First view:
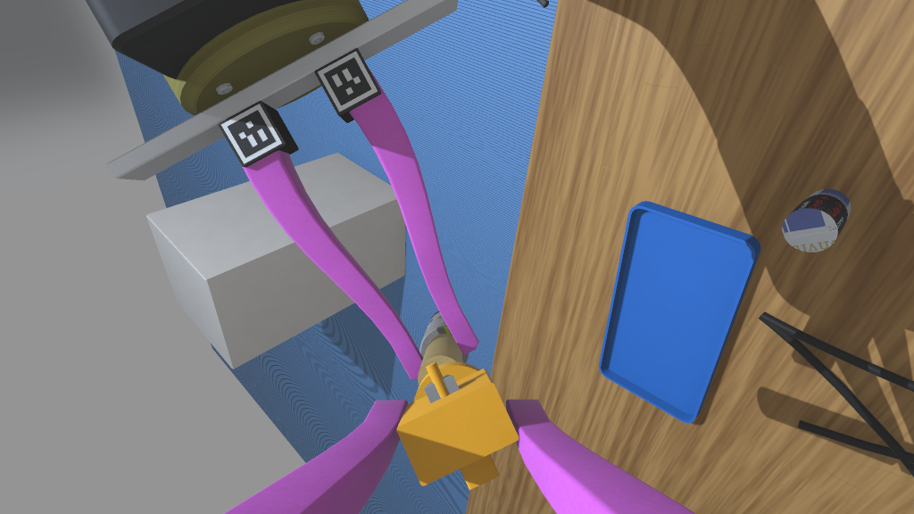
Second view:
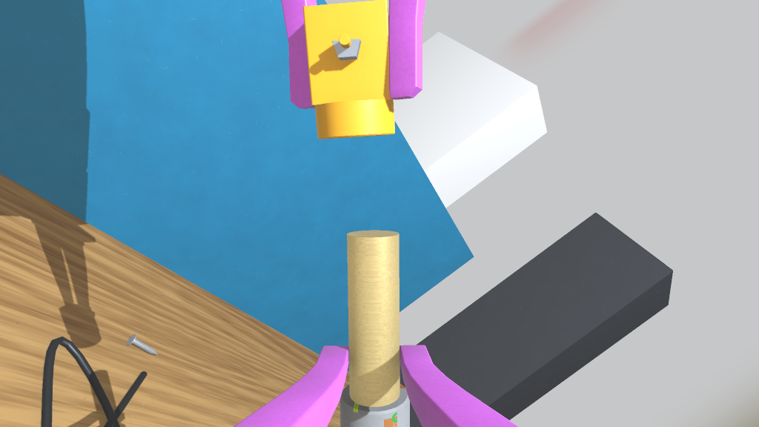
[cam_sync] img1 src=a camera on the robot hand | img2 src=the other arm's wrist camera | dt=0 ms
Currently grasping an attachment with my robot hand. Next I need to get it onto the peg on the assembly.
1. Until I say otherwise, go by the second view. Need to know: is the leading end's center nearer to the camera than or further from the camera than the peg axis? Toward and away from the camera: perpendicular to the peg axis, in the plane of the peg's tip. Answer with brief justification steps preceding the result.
The second view: leading end at [356, 136], peg at [373, 233]
The first view: leading end at [456, 403], peg at [440, 378]
Let g be the gap along the axis, d the offset away from the second view's camera, and s the offset to the right in the second view
s ≈ -4.2 mm
In the second view it looks 27.1 mm out along the axis: 0.99 g + 0.14 d = 27.1
In the first view it looks 5.8 mm out along the axis: 0.23 g + 0.78 d + 0.58 s = 5.8
Solving: g = 27.0 mm, d = 2.6 mm
Final answer: further
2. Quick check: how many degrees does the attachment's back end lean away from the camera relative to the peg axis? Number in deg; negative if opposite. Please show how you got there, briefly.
If it were straight, the attachment would be seen about 95° from end-on
It's seen about 91° from end-on
Its back end leans 95 - 91 = 4° nearer to the camera, so its leading end points further from the camera
Final answer: -4
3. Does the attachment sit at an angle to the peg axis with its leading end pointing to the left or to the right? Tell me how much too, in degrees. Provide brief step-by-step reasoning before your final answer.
Leading end at [356, 136]
30 mm back along its center line: [348, 22]
If it were straight, that would be at [355, 25]
The difference has a component of 6.3 px to the left
At about 3.71 px/mm, that's 6.3 / 3.71 = 1.7 mm
Its back end leans asin(1.7 / 30) = 3° that way, so its leading end points to the right
Final answer: 3 degrees right
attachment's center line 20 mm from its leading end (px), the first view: [457, 419]
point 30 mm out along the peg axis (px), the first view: [437, 406]
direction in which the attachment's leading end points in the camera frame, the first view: [-0.01, 0.09, 1.00]
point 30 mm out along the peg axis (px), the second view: [371, 124]
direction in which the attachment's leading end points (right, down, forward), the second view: [0.06, 0.98, 0.18]
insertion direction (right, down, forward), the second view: [0.01, 1.00, 0.10]
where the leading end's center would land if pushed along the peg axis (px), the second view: [358, 232]
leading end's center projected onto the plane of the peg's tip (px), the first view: [456, 378]
